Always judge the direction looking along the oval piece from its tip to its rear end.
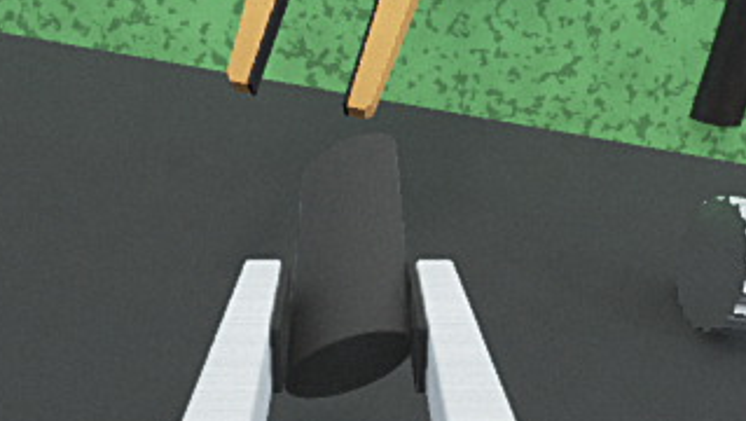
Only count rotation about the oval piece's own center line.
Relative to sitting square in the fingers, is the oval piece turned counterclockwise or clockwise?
clockwise
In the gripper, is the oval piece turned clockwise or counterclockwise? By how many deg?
clockwise, 30 degrees
